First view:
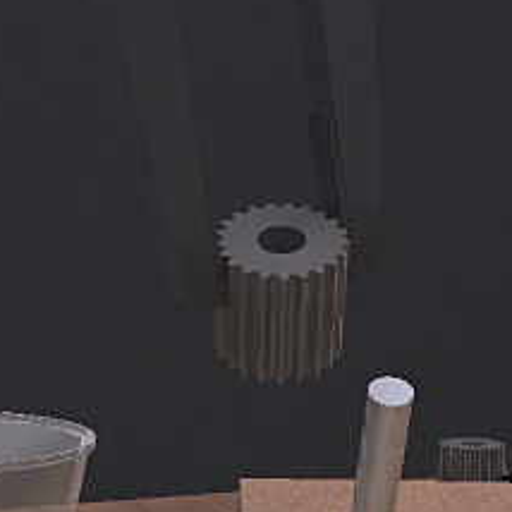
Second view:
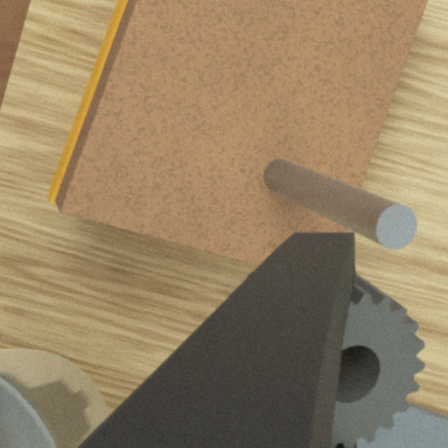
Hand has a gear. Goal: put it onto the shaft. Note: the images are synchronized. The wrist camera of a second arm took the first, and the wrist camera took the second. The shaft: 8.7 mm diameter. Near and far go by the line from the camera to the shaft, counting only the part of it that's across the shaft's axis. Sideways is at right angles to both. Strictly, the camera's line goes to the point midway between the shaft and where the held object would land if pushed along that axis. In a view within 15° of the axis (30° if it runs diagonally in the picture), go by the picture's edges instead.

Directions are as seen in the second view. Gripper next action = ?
Swing the gear's back end 2 degrees toward the top of the picture, pivoting on its leading end. Shift the gear 23 mm toward the top of the picture and 8 mm to the far side. Then guide it straight on.
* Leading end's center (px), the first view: (278, 342)
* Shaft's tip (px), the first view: (390, 391)
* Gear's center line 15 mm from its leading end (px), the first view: (280, 279)
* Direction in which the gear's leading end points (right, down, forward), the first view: [0.02, 0.72, 0.69]
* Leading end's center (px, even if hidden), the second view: (295, 318)
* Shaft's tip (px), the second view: (397, 227)
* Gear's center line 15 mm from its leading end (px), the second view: (329, 351)
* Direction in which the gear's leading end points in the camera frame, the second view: [-0.47, -0.20, 0.86]
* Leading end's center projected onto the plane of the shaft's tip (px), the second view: (294, 316)
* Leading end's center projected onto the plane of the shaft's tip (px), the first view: (277, 345)
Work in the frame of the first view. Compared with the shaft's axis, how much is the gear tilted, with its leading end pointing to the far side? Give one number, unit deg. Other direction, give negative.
1
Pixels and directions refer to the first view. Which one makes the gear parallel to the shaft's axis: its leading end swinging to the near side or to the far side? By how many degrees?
1 degree to the near side
